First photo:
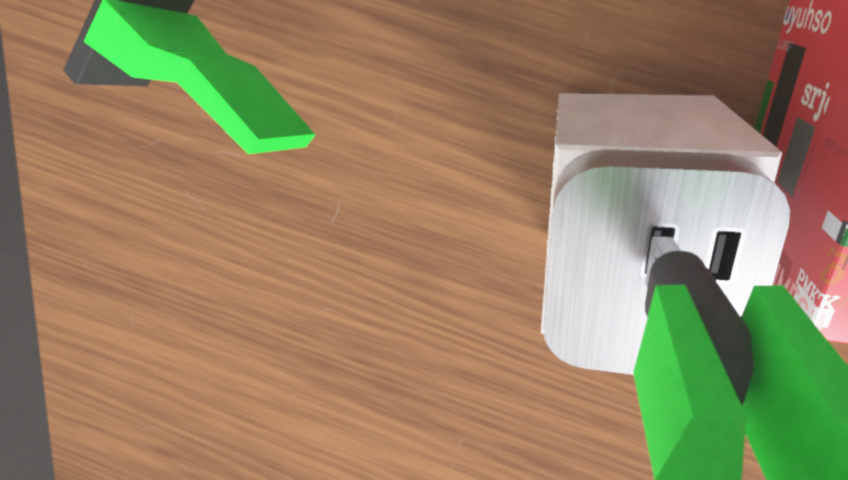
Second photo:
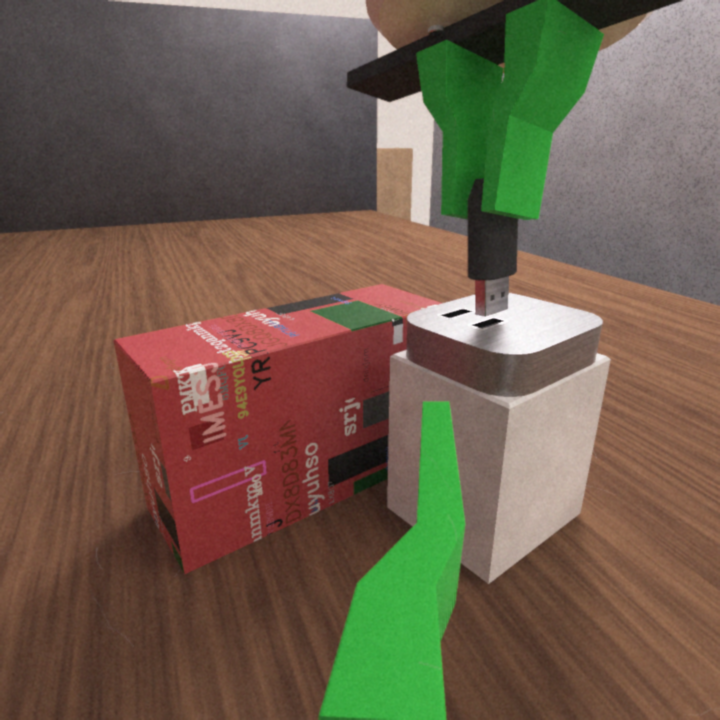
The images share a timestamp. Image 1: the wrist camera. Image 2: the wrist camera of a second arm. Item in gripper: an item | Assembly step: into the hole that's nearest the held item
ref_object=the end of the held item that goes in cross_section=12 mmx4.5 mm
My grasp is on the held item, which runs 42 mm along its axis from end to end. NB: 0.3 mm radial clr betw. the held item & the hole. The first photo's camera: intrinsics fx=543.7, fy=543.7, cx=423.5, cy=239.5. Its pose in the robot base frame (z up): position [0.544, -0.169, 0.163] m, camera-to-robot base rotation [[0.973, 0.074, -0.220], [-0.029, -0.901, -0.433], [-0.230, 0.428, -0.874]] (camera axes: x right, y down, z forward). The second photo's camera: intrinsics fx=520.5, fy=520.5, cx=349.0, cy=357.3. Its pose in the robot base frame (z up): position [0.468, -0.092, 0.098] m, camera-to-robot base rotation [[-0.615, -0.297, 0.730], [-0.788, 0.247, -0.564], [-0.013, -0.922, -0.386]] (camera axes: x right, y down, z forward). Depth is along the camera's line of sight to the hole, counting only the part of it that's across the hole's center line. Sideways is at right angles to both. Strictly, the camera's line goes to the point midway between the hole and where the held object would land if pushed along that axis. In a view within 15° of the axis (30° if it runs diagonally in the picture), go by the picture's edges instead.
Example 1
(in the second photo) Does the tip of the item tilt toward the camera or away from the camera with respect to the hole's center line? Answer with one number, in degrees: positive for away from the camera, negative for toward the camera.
-3
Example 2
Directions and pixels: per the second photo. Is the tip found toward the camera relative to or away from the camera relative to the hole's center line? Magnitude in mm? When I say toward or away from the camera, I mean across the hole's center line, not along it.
0.0 mm
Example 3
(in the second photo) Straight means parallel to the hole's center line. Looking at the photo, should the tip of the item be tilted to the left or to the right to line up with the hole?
To the left.
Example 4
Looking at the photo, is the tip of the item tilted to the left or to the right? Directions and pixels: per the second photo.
To the right.
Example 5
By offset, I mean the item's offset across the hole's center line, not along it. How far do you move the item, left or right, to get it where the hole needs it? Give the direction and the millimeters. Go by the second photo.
0.8 mm left
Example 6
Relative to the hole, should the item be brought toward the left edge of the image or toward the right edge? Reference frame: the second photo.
It should be brought toward the left edge.
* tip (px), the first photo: (658, 260)
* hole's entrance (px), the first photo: (659, 251)
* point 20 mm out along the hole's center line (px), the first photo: (674, 296)
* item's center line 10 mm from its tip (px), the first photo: (670, 282)
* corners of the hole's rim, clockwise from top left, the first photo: (651, 225), (676, 227), (666, 276), (643, 274)
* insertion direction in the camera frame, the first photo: [0.23, -0.43, 0.87]
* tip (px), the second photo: (491, 312)
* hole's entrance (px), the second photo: (488, 323)
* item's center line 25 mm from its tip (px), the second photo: (492, 234)
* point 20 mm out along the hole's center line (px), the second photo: (493, 263)
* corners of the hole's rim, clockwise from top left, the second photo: (469, 325), (493, 317), (506, 321), (481, 329)
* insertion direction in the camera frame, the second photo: [0.01, 0.92, 0.39]
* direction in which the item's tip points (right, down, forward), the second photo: [0.07, 0.95, 0.32]
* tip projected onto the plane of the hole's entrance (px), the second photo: (490, 323)
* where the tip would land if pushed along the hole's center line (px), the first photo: (656, 253)
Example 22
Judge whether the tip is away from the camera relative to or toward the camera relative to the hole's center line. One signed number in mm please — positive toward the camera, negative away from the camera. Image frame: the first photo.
-0.2
